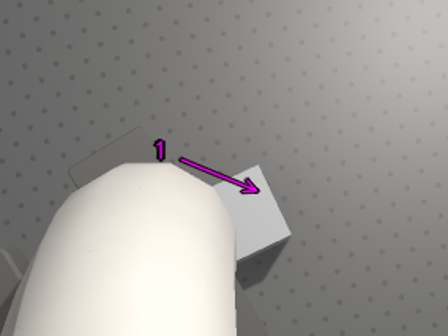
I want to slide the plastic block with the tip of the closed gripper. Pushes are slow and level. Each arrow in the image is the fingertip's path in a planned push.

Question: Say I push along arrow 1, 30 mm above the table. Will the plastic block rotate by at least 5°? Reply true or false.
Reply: true

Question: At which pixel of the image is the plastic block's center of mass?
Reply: (246, 216)

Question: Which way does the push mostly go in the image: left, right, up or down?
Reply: right

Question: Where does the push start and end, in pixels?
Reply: From (181, 159) to (256, 190)
